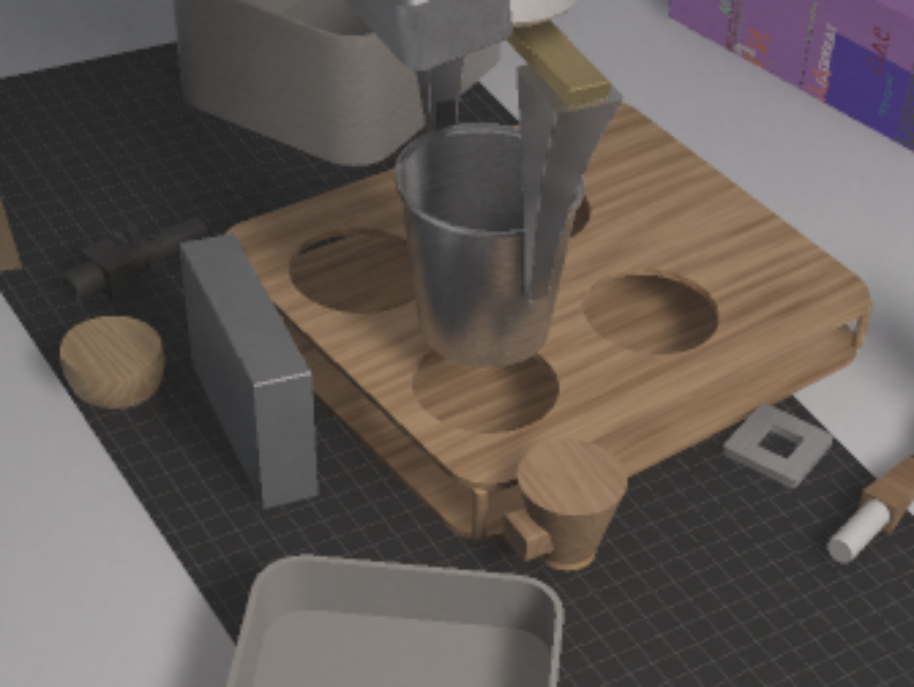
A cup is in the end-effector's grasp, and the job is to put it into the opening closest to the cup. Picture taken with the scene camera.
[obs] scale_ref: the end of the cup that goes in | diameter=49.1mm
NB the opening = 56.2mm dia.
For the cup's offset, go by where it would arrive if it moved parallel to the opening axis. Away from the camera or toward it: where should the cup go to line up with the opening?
Toward it

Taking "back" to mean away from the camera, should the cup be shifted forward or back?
forward

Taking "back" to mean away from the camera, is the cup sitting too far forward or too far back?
too far back
